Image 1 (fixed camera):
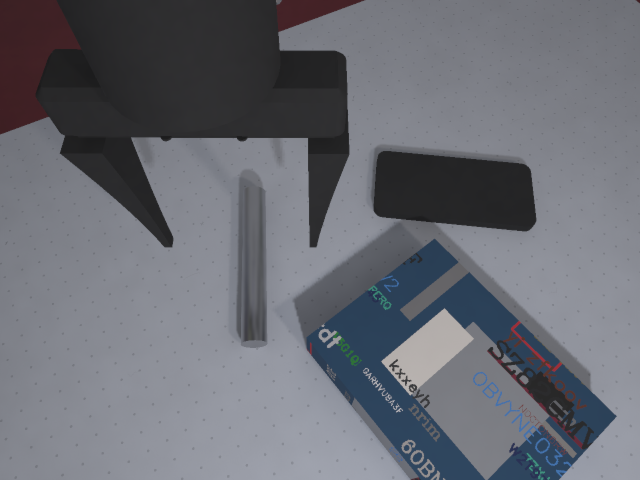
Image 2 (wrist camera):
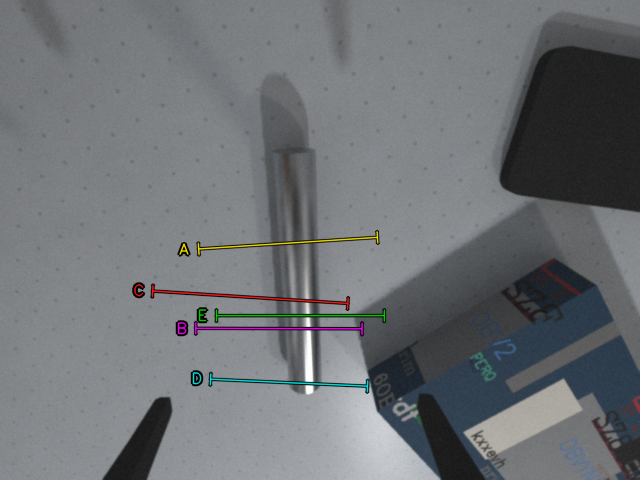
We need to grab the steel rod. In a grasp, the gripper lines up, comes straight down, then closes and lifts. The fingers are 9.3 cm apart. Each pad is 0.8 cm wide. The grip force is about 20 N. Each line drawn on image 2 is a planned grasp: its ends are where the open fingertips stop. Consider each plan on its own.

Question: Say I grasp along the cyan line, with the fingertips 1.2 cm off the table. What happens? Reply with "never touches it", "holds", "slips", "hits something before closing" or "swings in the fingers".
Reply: hits something before closing

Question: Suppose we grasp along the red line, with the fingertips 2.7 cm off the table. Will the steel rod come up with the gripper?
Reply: No.

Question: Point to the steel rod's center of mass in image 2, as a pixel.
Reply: (300, 281)
